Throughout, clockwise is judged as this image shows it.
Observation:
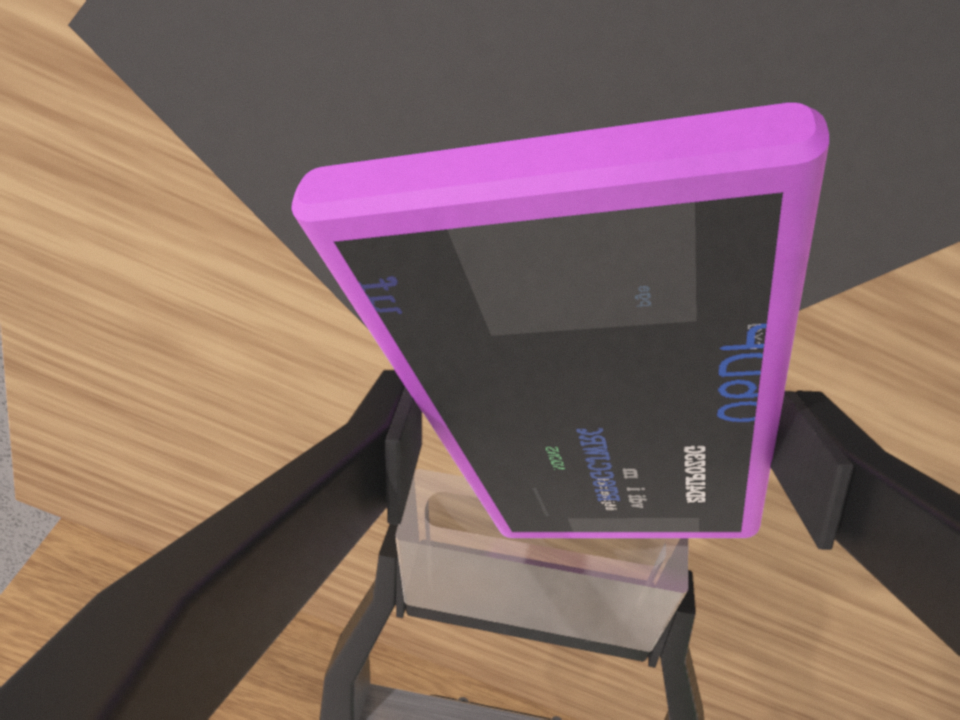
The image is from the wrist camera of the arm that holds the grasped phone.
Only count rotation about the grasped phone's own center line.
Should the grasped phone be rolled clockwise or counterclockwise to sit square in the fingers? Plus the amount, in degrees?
counterclockwise, 1°
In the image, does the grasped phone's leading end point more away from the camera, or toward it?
away
